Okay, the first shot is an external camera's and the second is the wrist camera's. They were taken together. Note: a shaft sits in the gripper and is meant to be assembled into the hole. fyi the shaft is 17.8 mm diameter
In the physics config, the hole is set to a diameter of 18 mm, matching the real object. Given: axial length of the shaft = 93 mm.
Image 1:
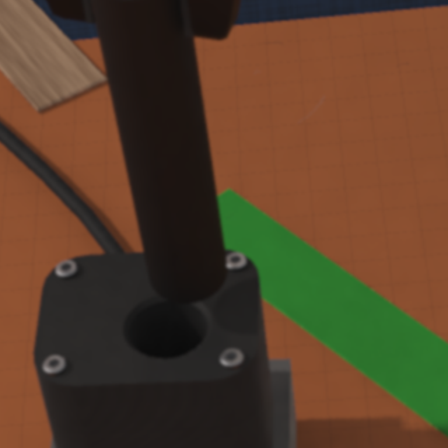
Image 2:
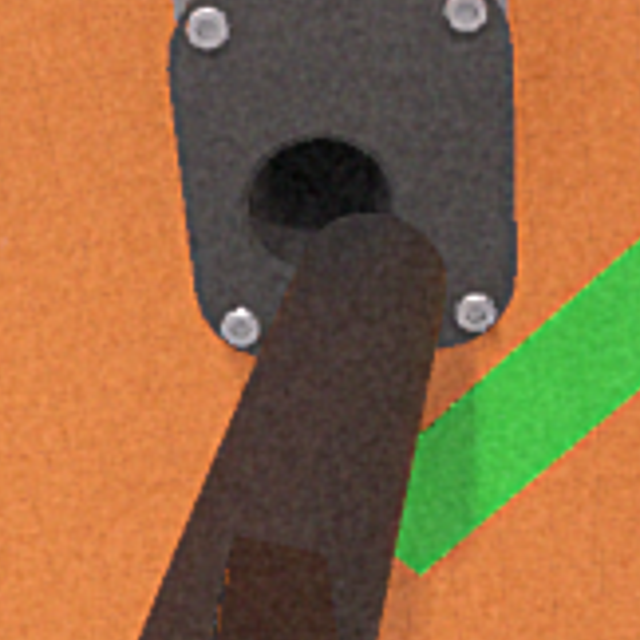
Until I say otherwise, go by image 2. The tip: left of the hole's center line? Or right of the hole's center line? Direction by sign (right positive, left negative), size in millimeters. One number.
+6.1
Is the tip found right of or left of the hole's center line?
Right
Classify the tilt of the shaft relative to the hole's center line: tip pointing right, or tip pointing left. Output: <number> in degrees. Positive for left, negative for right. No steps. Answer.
-9
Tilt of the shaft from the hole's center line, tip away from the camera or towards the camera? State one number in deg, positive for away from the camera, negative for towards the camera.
-1
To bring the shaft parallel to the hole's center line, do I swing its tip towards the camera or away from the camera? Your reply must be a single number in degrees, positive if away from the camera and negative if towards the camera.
+1
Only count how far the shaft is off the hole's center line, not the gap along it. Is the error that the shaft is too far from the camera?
Yes
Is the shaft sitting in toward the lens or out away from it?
out
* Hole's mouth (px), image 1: [167, 325]
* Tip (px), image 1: [188, 271]
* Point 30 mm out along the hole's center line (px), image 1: [151, 229]
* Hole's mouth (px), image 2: [321, 209]
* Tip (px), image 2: [372, 282]
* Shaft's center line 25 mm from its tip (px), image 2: [341, 379]
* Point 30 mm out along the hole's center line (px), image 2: [318, 306]
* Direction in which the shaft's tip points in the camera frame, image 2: [0.12, -0.63, 0.77]
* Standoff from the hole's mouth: 11.2 mm
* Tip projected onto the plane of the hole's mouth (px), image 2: [370, 248]
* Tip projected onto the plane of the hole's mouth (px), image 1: [193, 306]
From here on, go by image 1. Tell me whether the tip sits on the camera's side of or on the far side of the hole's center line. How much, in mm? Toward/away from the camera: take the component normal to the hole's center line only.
4.8 mm to the far side
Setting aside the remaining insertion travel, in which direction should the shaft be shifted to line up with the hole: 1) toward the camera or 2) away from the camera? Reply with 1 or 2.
1
